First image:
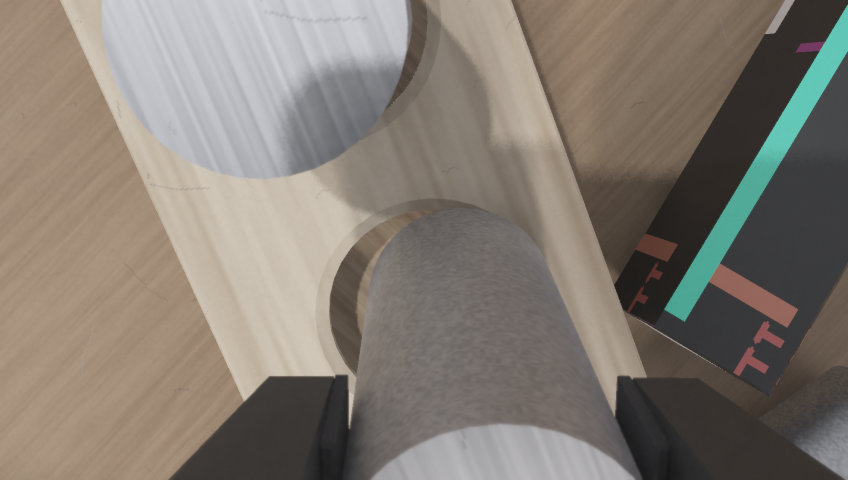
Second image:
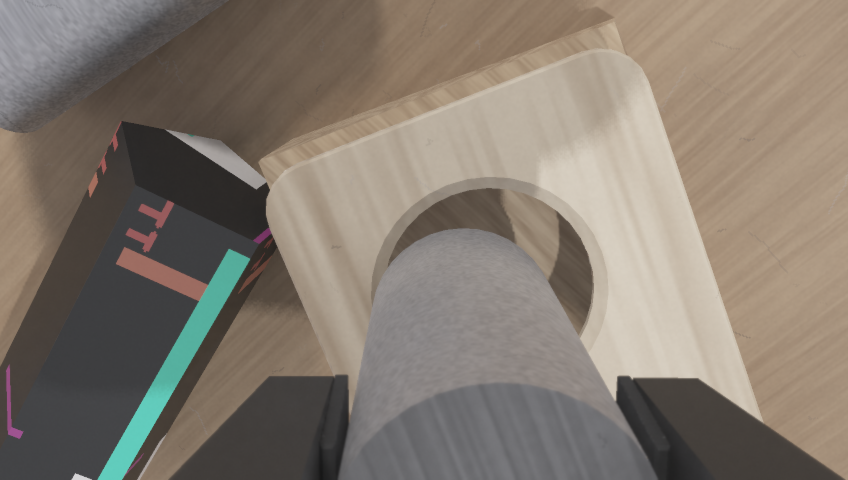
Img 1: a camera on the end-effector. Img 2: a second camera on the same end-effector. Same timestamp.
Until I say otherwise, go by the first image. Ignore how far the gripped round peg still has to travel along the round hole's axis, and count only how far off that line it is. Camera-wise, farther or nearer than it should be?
Nearer
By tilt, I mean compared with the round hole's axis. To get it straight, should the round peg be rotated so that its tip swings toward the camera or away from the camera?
Away from the camera
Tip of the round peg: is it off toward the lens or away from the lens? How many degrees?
Toward the lens, 3°
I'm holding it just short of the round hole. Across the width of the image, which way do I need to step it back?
To the left.
